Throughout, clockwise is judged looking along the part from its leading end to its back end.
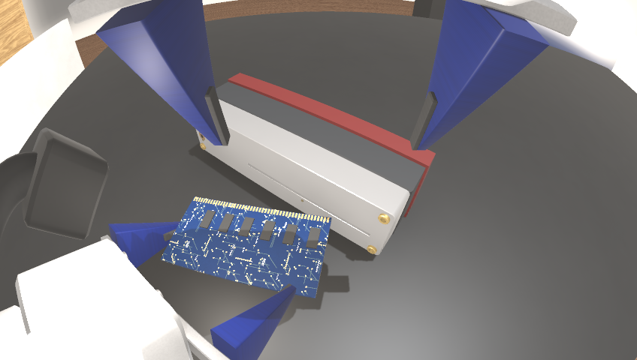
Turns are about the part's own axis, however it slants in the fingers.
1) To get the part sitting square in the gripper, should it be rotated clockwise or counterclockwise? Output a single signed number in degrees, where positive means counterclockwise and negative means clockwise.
-6.0
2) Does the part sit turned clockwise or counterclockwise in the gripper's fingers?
Counterclockwise
